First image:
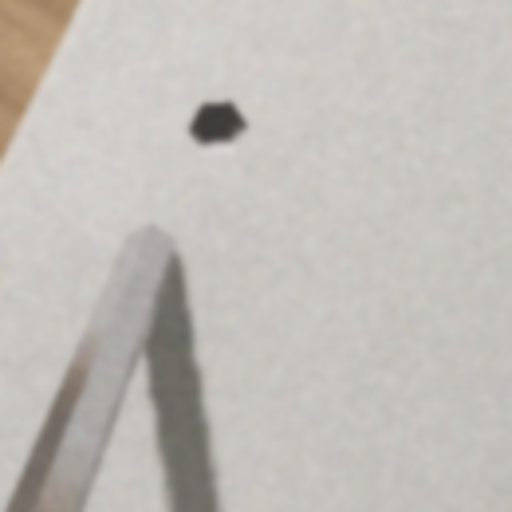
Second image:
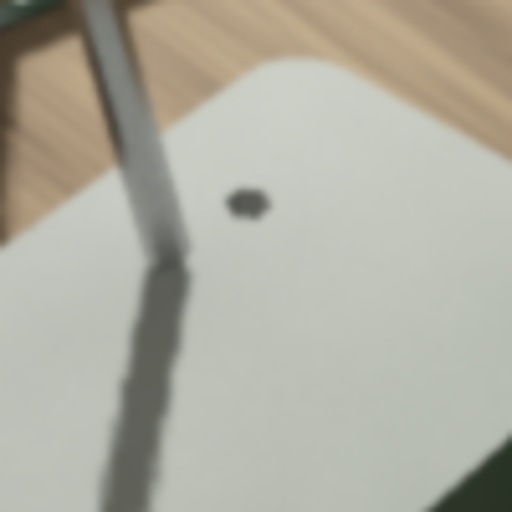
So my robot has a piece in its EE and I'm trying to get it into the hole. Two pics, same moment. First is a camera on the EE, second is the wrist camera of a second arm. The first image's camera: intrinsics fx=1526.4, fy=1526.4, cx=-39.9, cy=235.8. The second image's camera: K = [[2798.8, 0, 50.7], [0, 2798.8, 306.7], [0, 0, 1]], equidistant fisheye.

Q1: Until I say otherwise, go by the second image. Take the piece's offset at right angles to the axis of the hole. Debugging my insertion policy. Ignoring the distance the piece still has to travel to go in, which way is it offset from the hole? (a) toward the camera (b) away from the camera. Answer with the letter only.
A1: a

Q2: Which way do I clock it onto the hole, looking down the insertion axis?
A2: Clockwise

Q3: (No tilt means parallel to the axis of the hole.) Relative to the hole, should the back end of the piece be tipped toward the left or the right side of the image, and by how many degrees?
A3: Toward the right side, 11 degrees

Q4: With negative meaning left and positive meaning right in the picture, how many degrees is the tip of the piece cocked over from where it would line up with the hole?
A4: 11°

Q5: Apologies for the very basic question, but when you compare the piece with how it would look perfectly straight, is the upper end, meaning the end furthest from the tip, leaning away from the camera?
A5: No

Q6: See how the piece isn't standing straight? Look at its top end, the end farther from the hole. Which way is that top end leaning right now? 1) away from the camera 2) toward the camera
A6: 2

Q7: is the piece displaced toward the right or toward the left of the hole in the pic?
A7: toward the left
